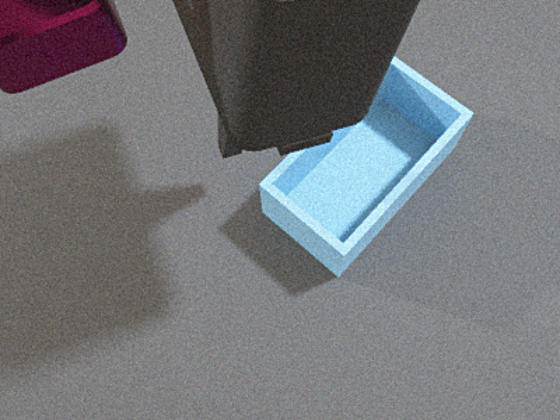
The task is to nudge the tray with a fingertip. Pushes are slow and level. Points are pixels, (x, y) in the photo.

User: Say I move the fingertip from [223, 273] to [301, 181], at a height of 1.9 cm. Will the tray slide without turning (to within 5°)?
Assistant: No.
